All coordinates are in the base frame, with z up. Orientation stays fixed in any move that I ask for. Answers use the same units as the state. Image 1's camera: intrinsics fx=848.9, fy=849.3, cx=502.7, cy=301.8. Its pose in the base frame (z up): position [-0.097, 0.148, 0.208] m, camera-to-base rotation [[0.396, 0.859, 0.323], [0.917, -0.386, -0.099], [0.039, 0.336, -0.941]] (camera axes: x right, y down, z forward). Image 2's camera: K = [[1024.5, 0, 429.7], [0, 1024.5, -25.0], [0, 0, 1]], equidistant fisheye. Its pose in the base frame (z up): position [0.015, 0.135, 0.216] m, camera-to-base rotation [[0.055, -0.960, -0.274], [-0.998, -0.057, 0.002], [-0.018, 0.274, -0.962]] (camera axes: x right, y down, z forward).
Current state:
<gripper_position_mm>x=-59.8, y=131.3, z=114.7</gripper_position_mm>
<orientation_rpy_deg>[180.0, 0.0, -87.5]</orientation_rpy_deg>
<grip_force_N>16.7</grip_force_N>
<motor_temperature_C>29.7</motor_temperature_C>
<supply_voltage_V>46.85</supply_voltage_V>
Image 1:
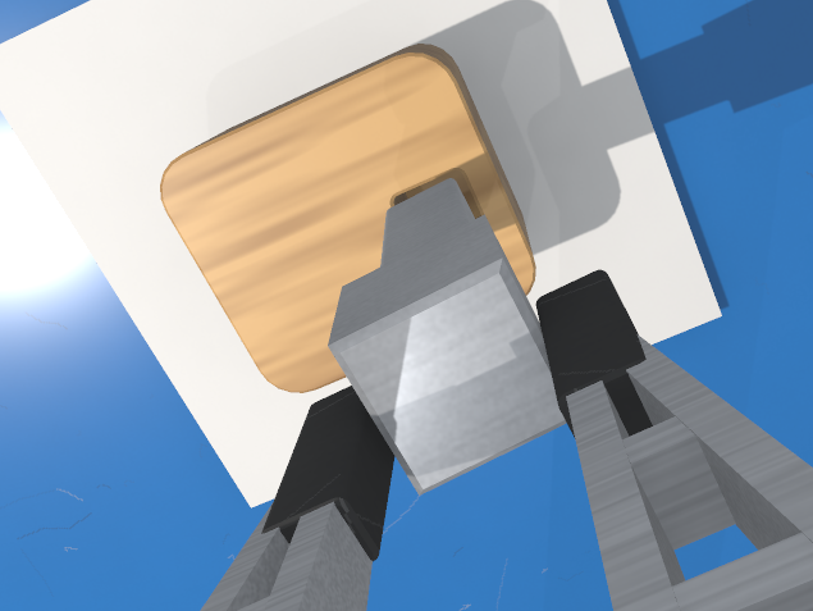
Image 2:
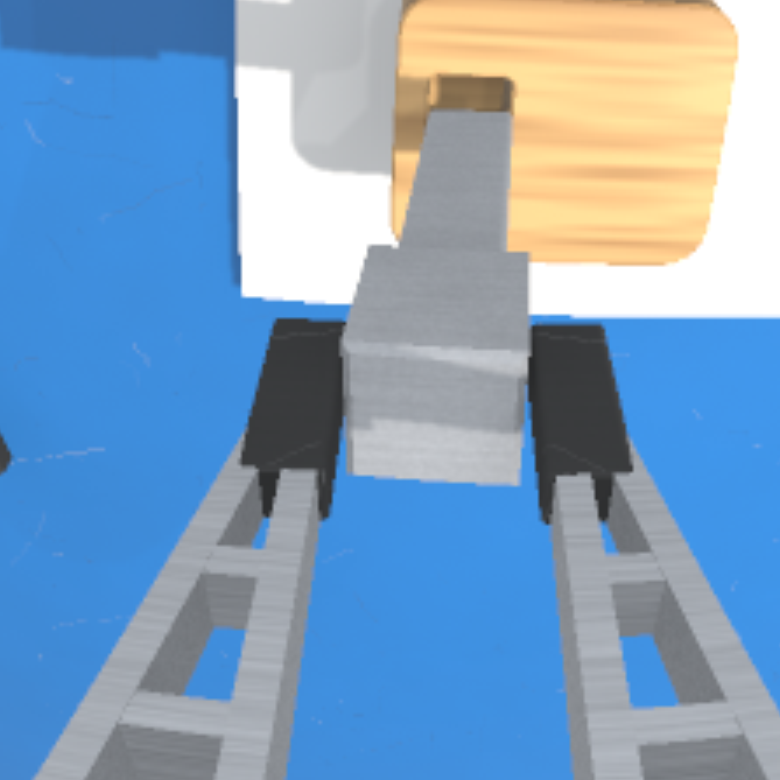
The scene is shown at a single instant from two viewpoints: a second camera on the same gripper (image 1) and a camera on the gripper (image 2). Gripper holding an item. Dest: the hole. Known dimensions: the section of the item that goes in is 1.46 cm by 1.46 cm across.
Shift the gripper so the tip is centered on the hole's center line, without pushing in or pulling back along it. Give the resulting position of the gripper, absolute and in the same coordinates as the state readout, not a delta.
x=-58.6, y=131.4, z=114.7
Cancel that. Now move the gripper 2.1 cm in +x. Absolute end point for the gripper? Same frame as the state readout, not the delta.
x=-38.8, y=131.3, z=114.7
